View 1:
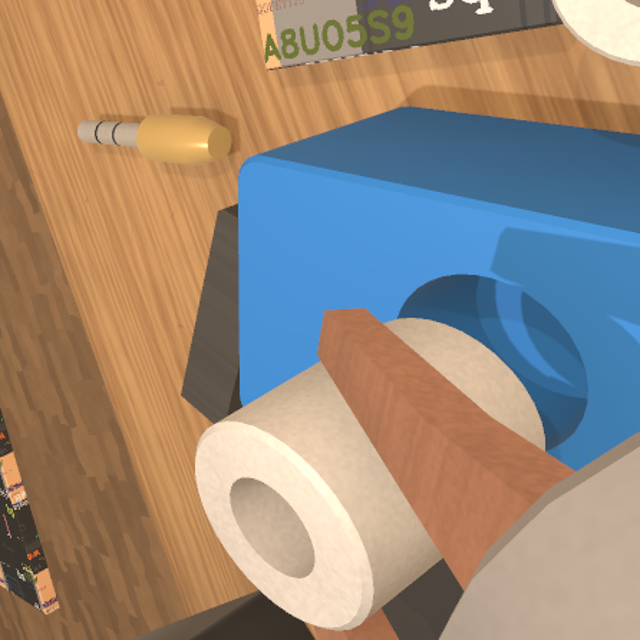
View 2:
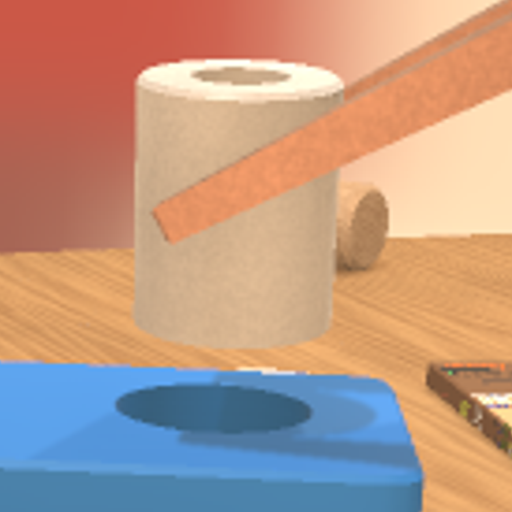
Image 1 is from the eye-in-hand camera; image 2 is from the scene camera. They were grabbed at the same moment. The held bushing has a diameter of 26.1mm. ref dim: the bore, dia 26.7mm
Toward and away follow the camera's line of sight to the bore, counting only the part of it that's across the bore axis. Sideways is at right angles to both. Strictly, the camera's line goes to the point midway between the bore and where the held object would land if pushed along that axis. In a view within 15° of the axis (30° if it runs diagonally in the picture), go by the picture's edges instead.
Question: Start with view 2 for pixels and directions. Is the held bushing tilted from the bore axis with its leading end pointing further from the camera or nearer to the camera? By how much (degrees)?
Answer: Further, 4.7°
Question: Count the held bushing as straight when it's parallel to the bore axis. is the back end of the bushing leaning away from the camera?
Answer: no
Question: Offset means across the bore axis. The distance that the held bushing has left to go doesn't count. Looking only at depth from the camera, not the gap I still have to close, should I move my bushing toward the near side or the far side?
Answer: Toward the far side.
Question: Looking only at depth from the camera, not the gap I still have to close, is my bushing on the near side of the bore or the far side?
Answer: It's on the near side.
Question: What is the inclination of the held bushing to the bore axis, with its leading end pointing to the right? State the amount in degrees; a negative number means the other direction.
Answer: 1.0
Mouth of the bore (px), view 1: (481, 365)
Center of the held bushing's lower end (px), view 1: (441, 409)
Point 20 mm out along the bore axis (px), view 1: (392, 418)
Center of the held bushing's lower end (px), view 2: (232, 320)
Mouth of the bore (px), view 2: (213, 407)
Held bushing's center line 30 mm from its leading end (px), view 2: (240, 90)
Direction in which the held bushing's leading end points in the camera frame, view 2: [-0.01, 0.91, 0.40]
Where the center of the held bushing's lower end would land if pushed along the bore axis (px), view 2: (227, 410)
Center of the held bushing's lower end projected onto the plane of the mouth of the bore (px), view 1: (494, 376)
